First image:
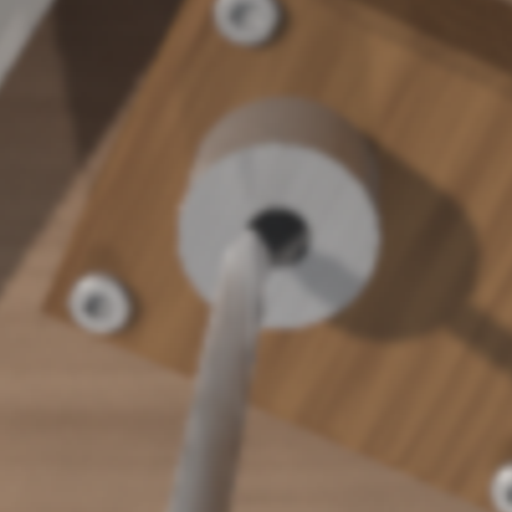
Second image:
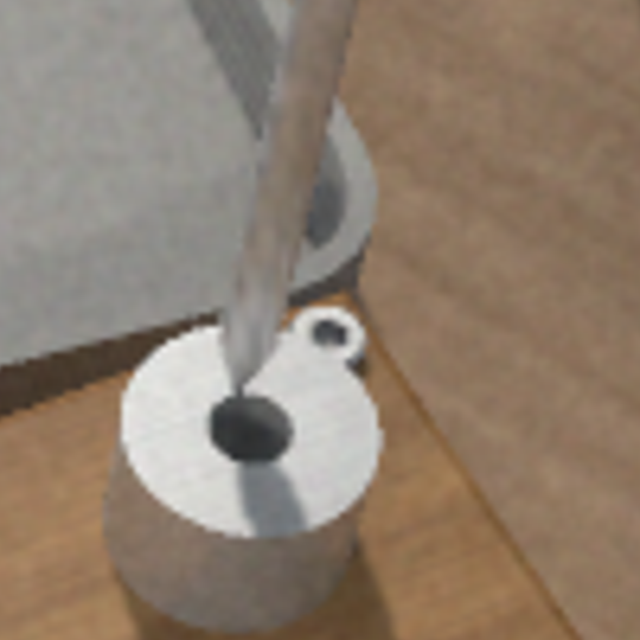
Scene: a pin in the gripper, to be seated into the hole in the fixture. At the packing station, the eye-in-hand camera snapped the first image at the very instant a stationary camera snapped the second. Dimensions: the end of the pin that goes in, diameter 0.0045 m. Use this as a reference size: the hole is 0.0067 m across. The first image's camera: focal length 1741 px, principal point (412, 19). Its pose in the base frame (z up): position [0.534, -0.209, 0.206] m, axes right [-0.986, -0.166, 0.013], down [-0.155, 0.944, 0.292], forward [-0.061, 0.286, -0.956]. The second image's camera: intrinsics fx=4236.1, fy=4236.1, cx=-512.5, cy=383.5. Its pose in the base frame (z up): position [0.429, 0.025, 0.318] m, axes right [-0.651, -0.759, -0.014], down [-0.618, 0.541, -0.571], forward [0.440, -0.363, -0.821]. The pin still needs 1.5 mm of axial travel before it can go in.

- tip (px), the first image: (252, 232)
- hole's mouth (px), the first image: (278, 237)
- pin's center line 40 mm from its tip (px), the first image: (212, 446)
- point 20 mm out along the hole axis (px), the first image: (264, 331)
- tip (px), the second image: (236, 391)
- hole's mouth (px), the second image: (250, 428)
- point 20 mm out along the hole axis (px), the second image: (286, 275)
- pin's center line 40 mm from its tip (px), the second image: (310, 62)
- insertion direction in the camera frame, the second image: [0.01, 0.57, 0.82]
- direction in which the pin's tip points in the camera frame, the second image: [0.01, 0.57, 0.82]
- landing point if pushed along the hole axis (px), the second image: (233, 402)
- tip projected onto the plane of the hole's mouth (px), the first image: (253, 226)

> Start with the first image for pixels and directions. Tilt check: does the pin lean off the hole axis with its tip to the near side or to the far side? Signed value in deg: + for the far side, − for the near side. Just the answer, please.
0
